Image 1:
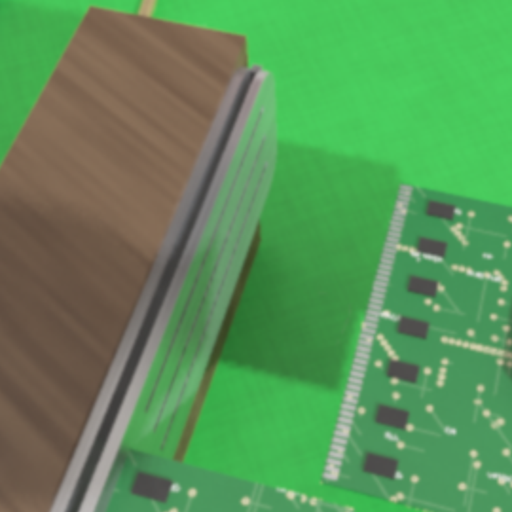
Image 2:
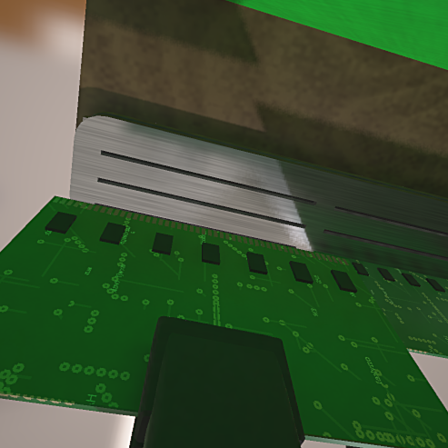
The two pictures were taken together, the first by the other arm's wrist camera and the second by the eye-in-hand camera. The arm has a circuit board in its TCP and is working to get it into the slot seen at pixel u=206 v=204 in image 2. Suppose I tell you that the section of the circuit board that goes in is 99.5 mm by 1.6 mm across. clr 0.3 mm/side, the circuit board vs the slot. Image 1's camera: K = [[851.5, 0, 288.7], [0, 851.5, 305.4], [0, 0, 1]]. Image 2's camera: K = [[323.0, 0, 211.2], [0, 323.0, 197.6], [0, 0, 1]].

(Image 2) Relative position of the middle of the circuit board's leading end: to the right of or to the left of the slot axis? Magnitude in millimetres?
1.3 mm right

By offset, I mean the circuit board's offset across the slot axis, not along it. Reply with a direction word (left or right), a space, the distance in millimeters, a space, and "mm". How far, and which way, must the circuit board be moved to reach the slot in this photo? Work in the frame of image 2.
left 1.3 mm

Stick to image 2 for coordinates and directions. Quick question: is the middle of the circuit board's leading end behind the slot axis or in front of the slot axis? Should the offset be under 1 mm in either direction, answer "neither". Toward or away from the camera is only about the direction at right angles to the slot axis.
in front

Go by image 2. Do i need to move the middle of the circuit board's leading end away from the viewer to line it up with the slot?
yes

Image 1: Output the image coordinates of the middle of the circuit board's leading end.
(364, 319)

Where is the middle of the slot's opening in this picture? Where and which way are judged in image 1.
(215, 269)

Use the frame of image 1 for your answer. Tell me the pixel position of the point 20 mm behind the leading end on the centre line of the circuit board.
(433, 335)

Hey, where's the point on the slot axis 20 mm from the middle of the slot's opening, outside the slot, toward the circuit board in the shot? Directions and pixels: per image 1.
(283, 285)

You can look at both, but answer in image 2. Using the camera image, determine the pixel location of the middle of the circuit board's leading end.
(209, 231)

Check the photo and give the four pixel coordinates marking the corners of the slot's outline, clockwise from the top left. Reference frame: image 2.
(102, 178), (302, 224), (300, 227), (102, 182)

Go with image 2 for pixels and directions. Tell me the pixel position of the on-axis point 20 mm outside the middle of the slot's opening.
(206, 226)

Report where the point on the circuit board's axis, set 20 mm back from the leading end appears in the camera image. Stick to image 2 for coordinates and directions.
(210, 269)

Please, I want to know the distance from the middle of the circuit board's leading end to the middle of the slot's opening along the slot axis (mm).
43.1

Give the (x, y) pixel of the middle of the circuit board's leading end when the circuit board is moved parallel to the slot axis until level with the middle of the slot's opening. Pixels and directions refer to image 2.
(208, 180)

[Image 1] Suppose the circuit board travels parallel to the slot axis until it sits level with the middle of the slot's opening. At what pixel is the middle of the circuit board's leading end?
(220, 285)

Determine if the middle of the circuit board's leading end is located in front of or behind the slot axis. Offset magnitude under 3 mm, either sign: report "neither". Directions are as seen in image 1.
behind

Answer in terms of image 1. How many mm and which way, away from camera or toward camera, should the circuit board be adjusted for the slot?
11.4 mm toward the camera.
